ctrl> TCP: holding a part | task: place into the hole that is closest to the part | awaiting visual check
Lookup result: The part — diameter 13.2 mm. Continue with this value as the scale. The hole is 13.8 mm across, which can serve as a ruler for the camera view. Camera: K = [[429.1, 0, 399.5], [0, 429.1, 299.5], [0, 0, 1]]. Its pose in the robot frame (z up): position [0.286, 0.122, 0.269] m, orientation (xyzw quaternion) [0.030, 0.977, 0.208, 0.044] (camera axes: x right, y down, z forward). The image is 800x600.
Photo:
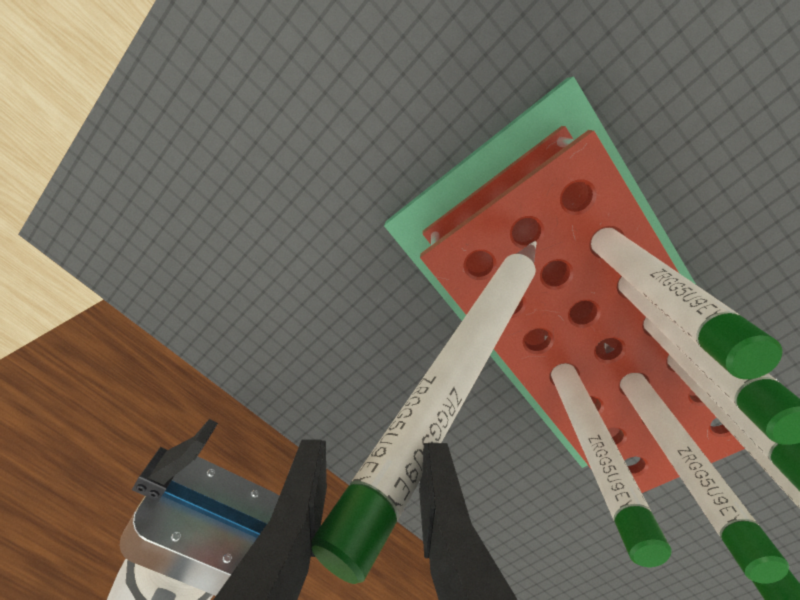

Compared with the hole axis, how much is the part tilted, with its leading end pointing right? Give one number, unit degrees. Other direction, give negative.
25
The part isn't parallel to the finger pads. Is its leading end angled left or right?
Right
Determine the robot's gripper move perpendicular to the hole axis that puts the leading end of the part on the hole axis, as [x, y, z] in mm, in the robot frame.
[0.0, 0.2, 0.0]
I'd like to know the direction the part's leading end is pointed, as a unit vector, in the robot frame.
[-0.44, -0.16, -0.88]
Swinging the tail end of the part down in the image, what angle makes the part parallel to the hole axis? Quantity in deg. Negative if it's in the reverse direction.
-11
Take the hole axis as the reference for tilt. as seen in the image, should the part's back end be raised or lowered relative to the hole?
it should be raised.
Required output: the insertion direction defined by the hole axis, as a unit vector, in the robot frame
[0.00, 0.00, -1.00]
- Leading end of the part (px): [534, 242]
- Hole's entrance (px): [527, 232]
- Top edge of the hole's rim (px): [528, 218]
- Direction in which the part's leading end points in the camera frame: [0.49, -0.53, 0.70]
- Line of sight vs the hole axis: 19 degrees
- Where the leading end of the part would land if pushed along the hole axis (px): [527, 232]
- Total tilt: 28 degrees
